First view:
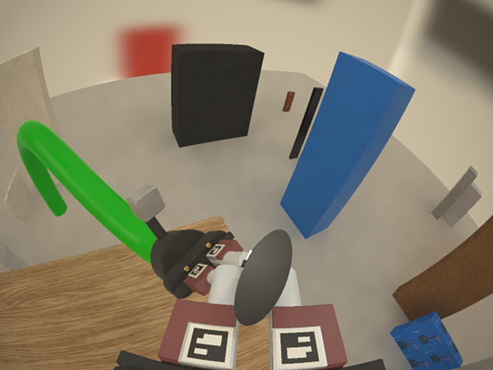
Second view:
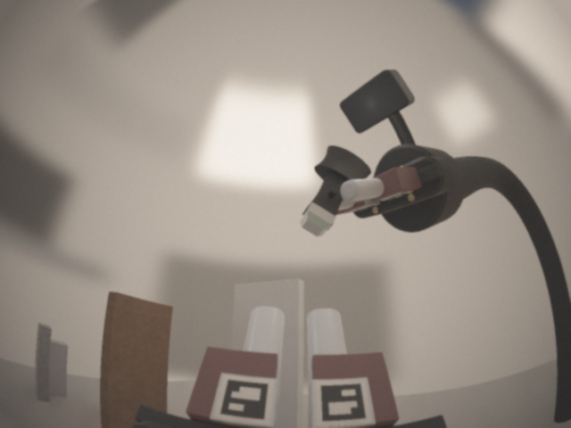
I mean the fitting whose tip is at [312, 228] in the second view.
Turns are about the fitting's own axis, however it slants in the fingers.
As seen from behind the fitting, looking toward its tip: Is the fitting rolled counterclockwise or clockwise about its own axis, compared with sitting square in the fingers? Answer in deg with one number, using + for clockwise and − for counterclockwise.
19
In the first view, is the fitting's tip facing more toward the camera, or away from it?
away
